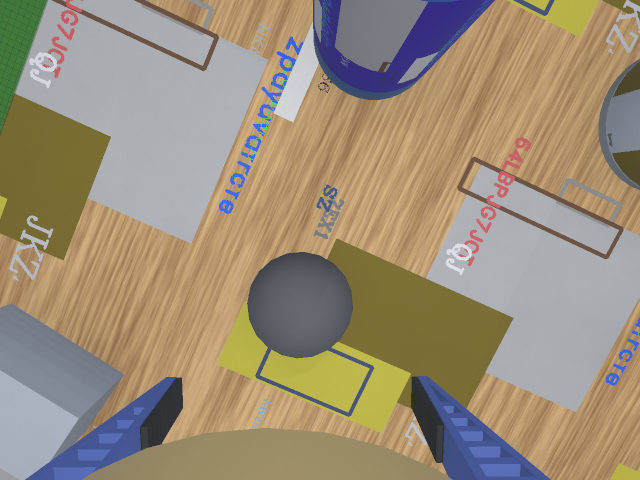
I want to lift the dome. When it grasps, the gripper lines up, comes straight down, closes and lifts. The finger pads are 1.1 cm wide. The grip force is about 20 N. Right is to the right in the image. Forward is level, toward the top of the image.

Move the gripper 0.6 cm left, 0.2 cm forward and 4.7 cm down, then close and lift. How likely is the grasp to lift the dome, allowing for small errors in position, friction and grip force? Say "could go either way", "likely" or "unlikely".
unlikely
